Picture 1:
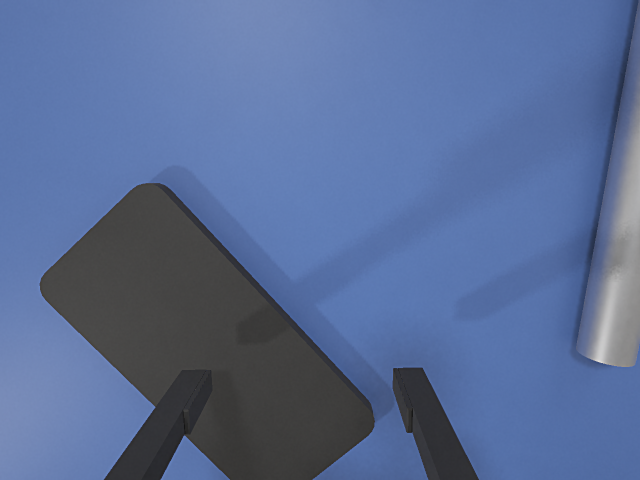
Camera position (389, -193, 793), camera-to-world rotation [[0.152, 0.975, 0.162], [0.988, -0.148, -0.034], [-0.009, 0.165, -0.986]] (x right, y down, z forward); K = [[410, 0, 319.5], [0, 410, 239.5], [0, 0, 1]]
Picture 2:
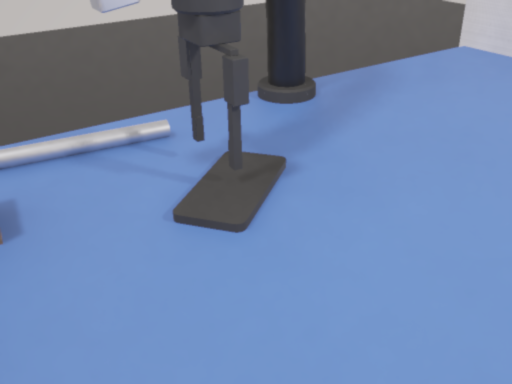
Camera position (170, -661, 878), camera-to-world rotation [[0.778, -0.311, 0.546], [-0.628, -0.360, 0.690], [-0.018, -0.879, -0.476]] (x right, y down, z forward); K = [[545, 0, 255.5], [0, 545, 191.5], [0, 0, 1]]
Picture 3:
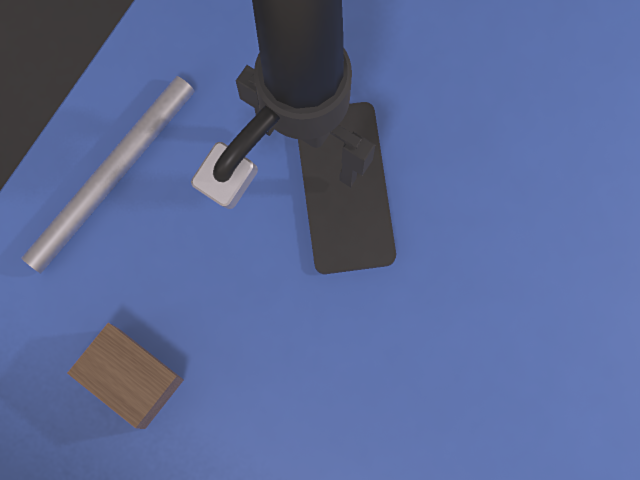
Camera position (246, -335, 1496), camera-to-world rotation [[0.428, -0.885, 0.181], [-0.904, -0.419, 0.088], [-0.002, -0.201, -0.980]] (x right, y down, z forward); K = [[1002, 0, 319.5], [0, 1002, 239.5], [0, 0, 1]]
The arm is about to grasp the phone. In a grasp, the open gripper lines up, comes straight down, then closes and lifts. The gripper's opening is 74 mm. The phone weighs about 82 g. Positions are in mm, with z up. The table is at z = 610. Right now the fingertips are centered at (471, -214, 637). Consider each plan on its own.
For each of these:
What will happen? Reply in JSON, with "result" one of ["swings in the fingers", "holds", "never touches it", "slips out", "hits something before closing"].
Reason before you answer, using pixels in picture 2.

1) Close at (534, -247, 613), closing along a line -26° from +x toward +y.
Open fingertips: (247, 169) and (311, 162)
Their height above the table: 3 mm
Way in: a finger hits the phone at (246, 164).
Answer: {"result": "hits something before closing"}

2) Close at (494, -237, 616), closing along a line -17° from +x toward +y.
Open fingertips: (214, 177) and (277, 164)
Their height above the table: 6 mm
Way in: a finger hits the phone at (277, 160).
Answer: {"result": "hits something before closing"}
